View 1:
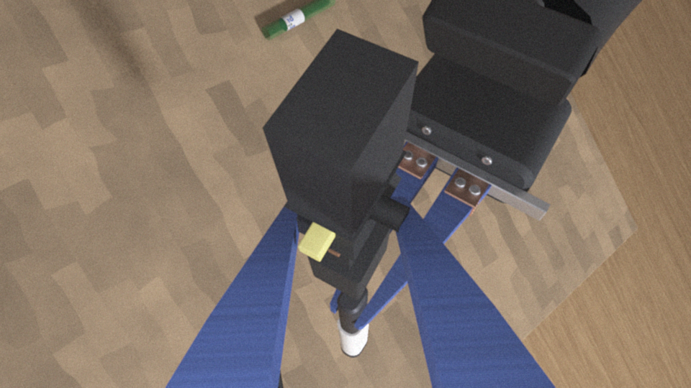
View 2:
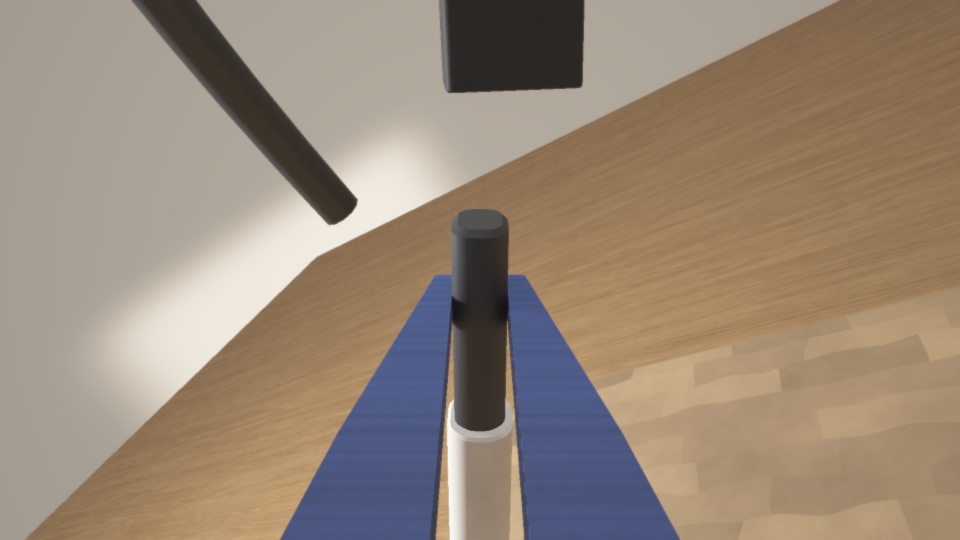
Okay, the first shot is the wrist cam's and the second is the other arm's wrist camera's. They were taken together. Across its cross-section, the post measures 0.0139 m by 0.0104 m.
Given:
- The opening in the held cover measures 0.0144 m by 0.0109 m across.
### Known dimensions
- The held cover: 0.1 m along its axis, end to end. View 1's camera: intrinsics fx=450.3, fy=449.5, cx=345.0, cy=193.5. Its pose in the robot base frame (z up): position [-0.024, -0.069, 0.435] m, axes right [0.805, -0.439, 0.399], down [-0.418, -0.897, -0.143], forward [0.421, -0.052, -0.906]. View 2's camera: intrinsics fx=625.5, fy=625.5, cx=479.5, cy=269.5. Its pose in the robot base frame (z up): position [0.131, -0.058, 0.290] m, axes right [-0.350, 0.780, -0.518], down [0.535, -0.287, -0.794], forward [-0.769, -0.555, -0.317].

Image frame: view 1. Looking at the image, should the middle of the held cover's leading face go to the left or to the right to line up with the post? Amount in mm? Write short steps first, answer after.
Leading end at x=350, y=261, post at x=352, y=296
Gap along the axis ≈ 24.0 mm
Pushed straight on, it lands at x=351, y=280
Its miss has a component of 1.1 px to the left
Scale that way ≈ 2.4 px/mm
Offset = 1.1 / 2.4 = 0.5 mm
Answer: Right, 0.5 mm

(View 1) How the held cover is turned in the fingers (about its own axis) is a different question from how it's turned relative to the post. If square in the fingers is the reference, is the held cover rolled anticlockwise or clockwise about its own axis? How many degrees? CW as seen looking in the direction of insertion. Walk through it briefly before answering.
Across its leading end, its midline runs from x=327, y=249 to x=373, y=273
Square in the fingers, that would run from x=324, y=262 to x=376, y=259
So it's rolled about 32° clockwise
Answer: Clockwise, 32°

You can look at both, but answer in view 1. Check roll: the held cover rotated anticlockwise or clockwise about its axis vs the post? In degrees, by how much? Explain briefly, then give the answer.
Across its leading end, its midline runs from x=327, y=249 to x=373, y=273
Matched to the post, that would run from x=328, y=247 to x=372, y=275
So it's rolled about 5° anticlockwise
Answer: Anticlockwise, 5°

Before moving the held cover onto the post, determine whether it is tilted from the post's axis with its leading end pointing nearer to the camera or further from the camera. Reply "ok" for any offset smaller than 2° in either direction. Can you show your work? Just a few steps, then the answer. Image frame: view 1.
If it were straight, the held cover would be seen about 20° from end-on
It's seen about 17° from end-on
Its rear end leans 20 - 17 = 3° nearer to the camera, so its leading end points further from the camera
Answer: Further

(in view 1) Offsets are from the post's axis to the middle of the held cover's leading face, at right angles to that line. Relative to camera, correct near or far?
Near

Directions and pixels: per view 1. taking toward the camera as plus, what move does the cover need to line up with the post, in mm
+6.6 mm

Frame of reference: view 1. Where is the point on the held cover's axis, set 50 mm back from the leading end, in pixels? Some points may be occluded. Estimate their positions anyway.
x=348, y=208

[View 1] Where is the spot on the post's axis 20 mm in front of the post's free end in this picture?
x=352, y=281

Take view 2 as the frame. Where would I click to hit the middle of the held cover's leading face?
x=506, y=85

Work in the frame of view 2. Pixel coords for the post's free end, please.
x=480, y=218

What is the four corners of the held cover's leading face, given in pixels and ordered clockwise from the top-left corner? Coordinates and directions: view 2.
x=442, y=82, x=554, y=78, x=584, y=88, x=446, y=93

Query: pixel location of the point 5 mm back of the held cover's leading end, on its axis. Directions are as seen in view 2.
x=505, y=51

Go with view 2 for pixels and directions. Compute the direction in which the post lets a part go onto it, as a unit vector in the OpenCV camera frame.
[0.00, 0.92, 0.40]

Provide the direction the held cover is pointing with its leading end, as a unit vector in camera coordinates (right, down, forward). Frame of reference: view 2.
[0.03, 0.94, 0.35]

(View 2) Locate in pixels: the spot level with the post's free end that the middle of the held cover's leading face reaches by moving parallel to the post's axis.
x=504, y=228
